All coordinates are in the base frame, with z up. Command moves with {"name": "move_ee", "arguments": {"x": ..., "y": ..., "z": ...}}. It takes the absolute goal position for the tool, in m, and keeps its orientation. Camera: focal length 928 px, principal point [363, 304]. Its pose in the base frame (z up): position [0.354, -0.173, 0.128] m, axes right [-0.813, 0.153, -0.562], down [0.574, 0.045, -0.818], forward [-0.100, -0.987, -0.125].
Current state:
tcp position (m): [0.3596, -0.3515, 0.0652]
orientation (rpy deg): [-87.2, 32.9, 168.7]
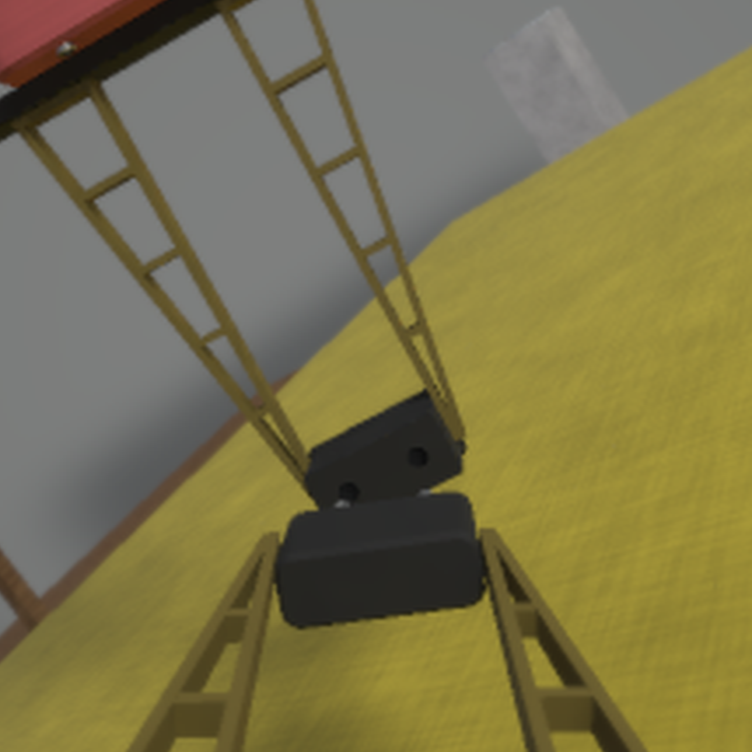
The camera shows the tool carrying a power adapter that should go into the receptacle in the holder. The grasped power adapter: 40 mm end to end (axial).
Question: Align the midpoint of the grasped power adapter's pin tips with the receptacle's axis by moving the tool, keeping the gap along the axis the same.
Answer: {"name": "move_ee", "arguments": {"x": 0.3593, "y": -0.3516, "z": 0.0673}}
